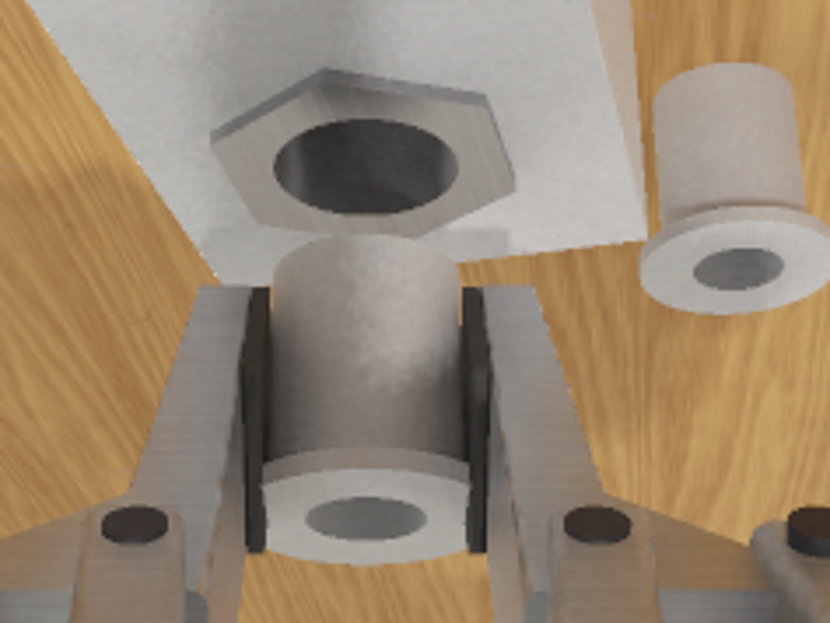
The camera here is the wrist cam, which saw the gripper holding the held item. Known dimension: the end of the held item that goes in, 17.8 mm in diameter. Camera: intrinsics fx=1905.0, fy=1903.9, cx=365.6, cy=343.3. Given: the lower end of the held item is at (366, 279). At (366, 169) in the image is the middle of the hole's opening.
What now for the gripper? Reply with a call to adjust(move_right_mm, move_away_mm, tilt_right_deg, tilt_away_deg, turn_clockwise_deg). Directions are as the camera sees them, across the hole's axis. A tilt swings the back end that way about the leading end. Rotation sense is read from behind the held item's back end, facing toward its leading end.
adjust(0.0, -0.1, 0, 0, 0)
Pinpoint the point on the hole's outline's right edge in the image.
(458, 169)
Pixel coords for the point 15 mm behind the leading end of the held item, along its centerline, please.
(366, 423)
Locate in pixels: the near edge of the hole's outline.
(366, 119)
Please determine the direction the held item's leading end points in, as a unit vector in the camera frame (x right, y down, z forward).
[0.00, -0.90, 0.44]
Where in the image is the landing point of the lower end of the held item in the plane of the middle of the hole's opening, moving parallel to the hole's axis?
(366, 170)
